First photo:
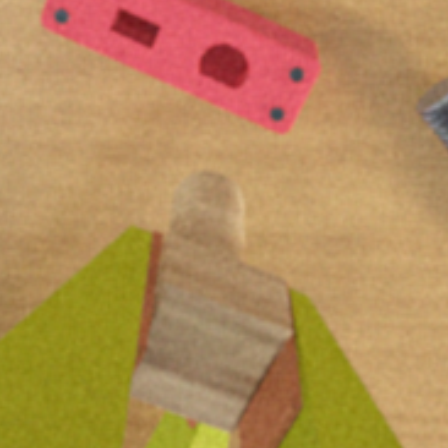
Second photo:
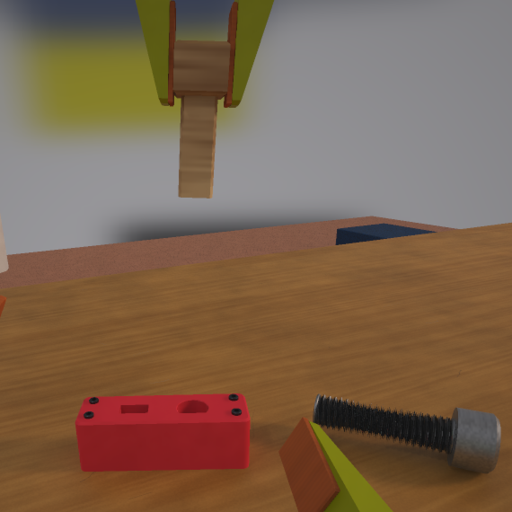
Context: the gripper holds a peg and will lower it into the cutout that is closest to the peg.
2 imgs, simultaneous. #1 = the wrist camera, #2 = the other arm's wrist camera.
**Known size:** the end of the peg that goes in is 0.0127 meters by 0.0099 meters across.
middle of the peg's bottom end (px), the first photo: (207, 203)
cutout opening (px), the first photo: (223, 68)
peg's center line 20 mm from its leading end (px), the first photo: (204, 257)
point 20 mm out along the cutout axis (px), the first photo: (218, 88)
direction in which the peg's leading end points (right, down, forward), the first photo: [-0.01, -0.41, 0.91]
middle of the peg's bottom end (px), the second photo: (195, 196)
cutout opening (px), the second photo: (192, 407)
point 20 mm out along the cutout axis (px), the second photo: (191, 366)
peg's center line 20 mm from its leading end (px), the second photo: (197, 138)
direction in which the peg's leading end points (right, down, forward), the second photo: [-0.03, 0.93, 0.36]
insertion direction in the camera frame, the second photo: [0.03, 0.93, 0.36]
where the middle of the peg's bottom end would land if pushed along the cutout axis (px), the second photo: (199, 407)
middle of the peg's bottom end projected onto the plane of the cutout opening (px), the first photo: (233, 72)

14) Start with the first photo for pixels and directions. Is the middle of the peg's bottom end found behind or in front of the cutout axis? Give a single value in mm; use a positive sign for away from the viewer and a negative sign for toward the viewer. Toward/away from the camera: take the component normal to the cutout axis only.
0.6

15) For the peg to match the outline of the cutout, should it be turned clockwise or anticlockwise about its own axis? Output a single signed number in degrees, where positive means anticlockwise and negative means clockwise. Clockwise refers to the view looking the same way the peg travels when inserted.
0

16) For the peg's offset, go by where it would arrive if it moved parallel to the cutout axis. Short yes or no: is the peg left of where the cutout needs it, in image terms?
No

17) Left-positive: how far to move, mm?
2.9 mm
